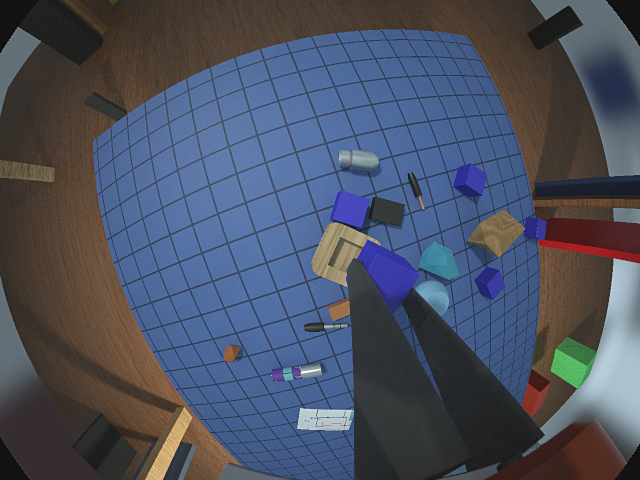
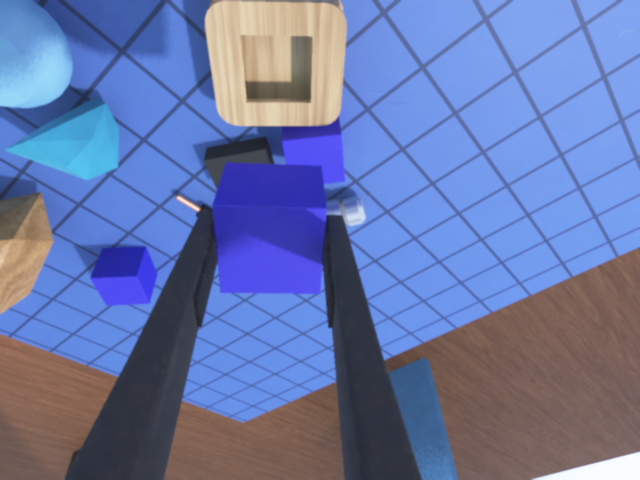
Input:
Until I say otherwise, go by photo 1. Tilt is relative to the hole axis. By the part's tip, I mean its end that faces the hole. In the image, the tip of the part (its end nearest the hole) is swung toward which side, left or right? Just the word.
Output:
right
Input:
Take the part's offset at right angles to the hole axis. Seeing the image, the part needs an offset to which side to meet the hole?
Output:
The left
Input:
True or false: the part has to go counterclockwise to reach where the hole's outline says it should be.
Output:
True.
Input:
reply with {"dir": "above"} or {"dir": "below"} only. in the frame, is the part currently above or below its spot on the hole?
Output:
{"dir": "above"}
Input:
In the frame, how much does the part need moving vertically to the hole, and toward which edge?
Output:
6.7 mm, toward the bottom edge
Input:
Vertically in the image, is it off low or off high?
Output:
High
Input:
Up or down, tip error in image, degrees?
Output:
Up 11°
